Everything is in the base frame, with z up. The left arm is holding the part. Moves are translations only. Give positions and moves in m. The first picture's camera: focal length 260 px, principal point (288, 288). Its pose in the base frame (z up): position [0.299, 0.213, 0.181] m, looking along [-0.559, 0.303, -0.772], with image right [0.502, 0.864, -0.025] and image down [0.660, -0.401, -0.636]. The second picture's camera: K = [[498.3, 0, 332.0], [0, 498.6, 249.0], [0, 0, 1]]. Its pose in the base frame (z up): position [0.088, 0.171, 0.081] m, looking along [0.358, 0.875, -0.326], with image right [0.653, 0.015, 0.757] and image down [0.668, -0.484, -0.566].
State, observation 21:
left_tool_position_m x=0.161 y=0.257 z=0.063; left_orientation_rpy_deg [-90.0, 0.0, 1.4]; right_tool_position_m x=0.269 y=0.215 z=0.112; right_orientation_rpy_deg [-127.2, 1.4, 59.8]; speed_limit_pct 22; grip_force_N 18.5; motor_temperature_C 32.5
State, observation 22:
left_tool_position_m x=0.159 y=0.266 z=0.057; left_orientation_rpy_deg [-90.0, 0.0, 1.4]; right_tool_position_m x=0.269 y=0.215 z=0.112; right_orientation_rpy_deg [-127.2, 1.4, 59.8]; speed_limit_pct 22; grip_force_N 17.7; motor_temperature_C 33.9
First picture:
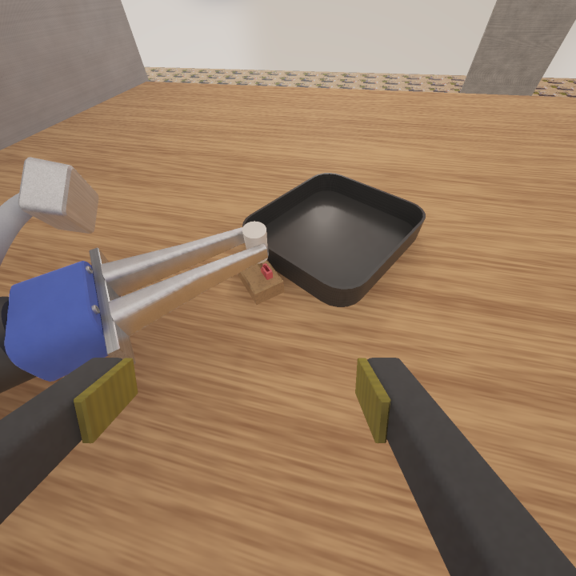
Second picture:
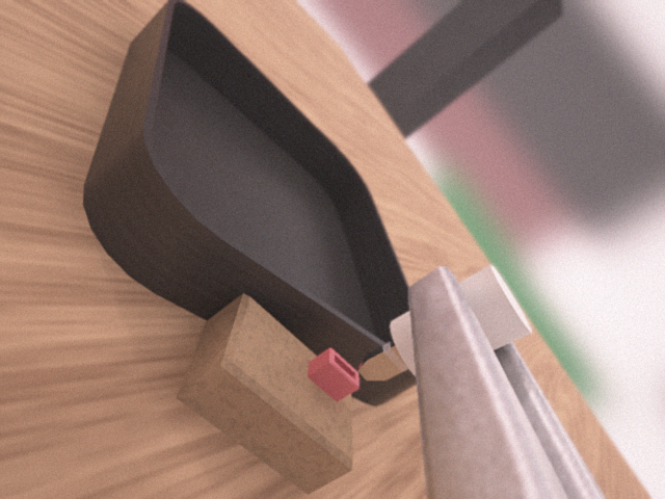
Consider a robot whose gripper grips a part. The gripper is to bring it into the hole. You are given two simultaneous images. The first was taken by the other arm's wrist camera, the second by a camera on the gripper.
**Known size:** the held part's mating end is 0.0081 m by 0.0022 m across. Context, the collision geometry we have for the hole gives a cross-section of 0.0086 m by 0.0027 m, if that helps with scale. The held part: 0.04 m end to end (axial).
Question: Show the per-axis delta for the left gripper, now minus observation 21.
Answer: x=-0.002 y=0.009 z=-0.006
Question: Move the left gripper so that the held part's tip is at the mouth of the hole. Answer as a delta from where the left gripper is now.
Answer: x=0.000 y=0.006 z=-0.005
